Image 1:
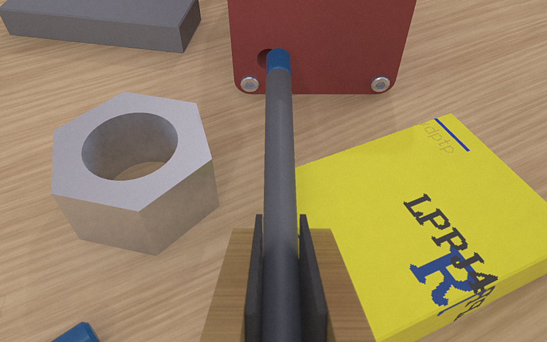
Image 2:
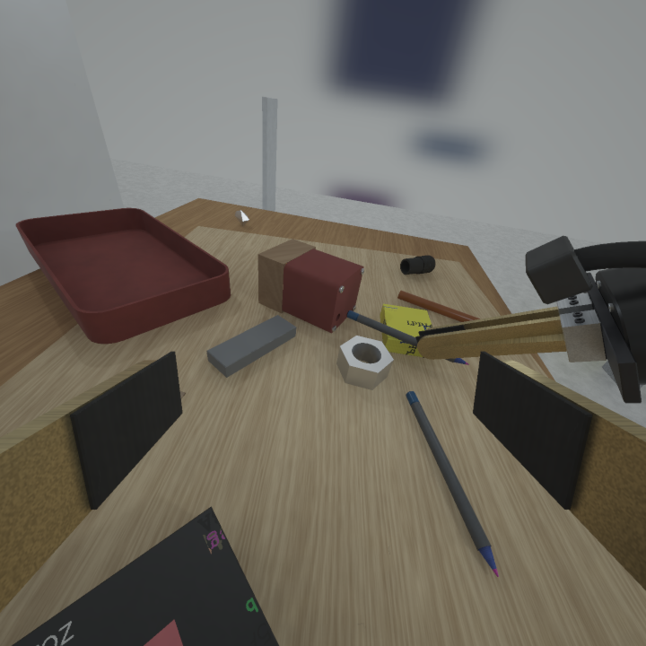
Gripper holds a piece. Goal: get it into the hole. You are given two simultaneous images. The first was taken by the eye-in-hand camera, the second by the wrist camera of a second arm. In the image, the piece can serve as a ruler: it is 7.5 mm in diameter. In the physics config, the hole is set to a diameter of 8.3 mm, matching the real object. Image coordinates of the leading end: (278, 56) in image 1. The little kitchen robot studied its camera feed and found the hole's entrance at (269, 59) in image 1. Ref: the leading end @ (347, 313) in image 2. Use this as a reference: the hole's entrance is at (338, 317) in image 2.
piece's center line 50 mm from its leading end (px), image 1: (279, 181)
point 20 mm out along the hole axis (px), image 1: (268, 98)
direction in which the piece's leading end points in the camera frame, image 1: [0.00, -0.76, 0.65]
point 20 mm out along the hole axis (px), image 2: (356, 325)
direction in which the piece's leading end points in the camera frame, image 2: [-0.86, -0.39, 0.34]
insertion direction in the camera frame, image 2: [-0.86, -0.39, 0.34]
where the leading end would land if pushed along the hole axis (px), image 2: (340, 310)
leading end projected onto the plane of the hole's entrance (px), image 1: (278, 42)
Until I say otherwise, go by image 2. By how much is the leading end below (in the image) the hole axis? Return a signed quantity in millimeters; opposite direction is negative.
-7.1
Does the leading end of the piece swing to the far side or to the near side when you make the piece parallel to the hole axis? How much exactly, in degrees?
0 degrees
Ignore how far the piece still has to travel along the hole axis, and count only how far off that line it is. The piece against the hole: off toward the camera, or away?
toward the camera
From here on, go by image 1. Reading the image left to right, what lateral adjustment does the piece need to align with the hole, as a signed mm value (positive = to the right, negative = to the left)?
-3.0 mm
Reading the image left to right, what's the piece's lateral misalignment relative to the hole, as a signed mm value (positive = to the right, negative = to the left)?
+3.0 mm
